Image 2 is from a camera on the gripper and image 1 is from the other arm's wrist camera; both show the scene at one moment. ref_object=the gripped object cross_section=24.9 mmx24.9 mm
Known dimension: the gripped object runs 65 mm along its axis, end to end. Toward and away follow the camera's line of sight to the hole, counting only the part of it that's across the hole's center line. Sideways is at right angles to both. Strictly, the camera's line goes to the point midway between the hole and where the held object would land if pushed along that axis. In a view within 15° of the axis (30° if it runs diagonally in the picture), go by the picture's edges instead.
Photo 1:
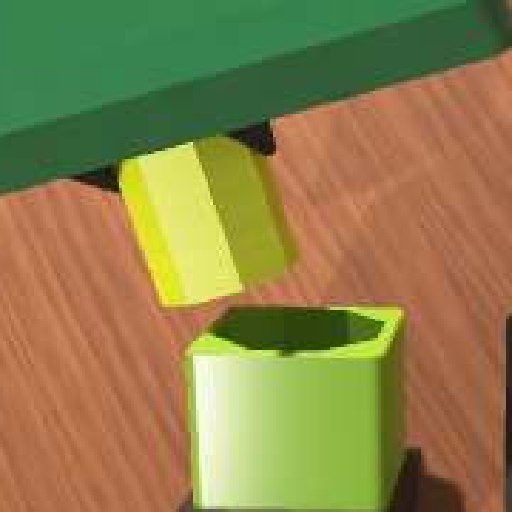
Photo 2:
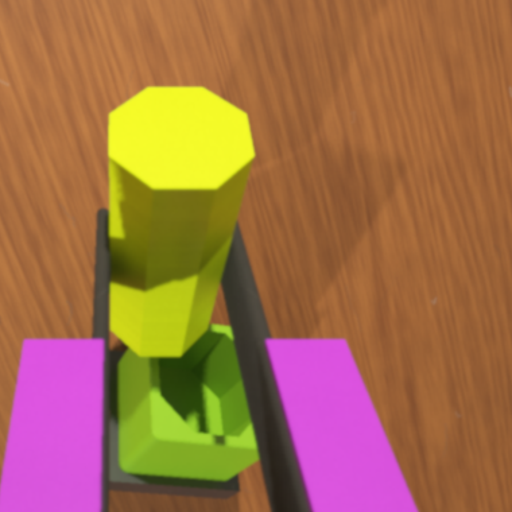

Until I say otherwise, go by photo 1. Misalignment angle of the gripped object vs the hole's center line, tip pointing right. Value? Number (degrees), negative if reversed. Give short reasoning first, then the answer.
Tip at [232, 281]
20 mm back along its center line: [197, 178]
If it were straight, that would be at [227, 174]
The difference has a component of 30.8 px left
At about 5.58 px/mm, that's 30.8 / 5.58 = 5.5 mm
Its tail end leans asin(5.5 / 20) = 16° that way, so its tip points right
=> +16
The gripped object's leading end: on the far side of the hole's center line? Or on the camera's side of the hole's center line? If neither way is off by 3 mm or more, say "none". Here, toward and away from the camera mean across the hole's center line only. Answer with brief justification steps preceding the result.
Photo 1: tip at [232, 281], hole at [301, 328]
Photo 2: tip at [157, 311], hole at [210, 379]
Let g be the gap along the axis, d the offset away from photo 1's camera, and s the offset to the right in photo 1
s ≈ -12.0 mm
In photo 1 it looks 9.2 mm out along the axis: 0.97 g + 0.25 d + 0.01 s = 9.2
In photo 2 it looks -21.5 mm across the axis (down is positive): -0.85 d + 0.53 s = -21.5
Solving: g = 5.0 mm, d = 17.8 mm
=> far side
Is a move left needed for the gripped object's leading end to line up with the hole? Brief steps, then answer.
Tip at [232, 281], hole at [301, 328]
Gap along the axis ≈ 5.0 mm
Pushed straight in, it lands at [233, 307]
Its miss has a component of 66.7 px left
Scale that way ≈ 5.57 px/mm
Offset = 66.7 / 5.57 = 12.0 mm
=> no
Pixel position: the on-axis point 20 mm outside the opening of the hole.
[297, 217]
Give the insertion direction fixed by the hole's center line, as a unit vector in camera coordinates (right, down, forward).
[-0.01, 0.96, 0.26]
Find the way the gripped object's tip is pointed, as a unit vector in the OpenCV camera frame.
[0.27, 0.93, 0.26]
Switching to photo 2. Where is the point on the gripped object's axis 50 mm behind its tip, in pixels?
[173, 189]
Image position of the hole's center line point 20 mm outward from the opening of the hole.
[245, 345]
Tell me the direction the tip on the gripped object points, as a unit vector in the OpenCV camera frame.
[0.00, 0.60, 0.80]
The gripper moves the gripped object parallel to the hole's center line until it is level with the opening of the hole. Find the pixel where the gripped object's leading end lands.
[151, 320]
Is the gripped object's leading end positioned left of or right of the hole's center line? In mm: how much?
left, 21.4 mm
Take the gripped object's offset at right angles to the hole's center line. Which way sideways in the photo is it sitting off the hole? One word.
left
